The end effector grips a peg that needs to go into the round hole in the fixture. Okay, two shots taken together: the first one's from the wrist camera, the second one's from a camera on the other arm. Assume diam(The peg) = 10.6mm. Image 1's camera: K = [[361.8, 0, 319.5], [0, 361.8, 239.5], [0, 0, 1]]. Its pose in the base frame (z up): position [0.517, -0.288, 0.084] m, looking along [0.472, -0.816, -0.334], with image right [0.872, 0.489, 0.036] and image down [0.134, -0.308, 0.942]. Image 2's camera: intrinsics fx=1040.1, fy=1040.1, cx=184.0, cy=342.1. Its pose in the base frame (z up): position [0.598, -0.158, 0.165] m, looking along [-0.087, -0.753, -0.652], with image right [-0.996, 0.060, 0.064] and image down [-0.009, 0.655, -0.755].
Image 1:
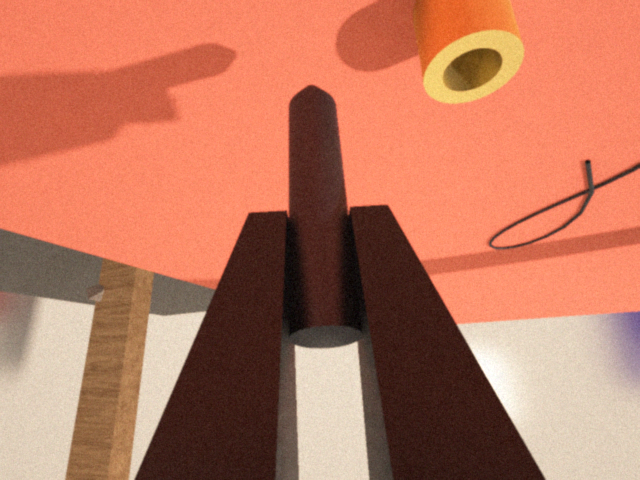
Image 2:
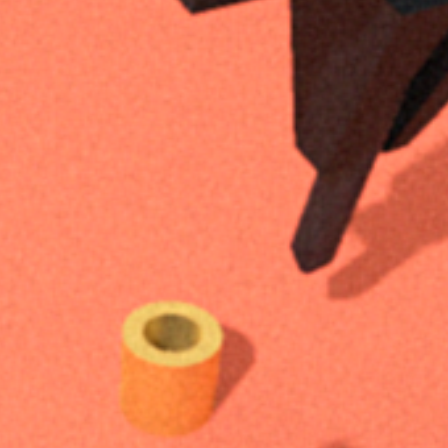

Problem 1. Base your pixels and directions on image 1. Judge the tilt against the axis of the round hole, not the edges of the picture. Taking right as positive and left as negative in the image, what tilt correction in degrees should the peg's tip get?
4.3°
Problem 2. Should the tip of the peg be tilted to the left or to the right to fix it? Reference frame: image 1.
The tip should be tilted to the right.
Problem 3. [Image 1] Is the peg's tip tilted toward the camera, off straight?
No.
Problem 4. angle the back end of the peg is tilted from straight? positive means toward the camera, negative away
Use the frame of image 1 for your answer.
+12.2°
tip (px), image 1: (311, 91)
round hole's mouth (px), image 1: (471, 71)
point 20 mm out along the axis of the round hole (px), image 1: (488, 145)
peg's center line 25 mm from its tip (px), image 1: (316, 172)
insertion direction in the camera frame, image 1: [-0.04, -0.94, 0.33]
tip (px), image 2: (305, 268)
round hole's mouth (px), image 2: (172, 332)
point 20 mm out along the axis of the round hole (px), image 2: (177, 257)
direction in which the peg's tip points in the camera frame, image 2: [-0.17, 0.60, 0.78]
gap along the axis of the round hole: 3.0 mm
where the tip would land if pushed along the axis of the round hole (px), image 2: (303, 279)
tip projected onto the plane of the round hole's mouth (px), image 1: (311, 81)
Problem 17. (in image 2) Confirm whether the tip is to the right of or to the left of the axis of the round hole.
right
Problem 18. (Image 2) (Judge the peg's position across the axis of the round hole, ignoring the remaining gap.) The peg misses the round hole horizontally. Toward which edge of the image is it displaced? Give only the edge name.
right
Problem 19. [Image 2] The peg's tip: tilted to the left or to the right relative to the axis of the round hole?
left
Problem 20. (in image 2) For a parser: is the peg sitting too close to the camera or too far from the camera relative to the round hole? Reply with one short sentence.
It is too far from the camera.
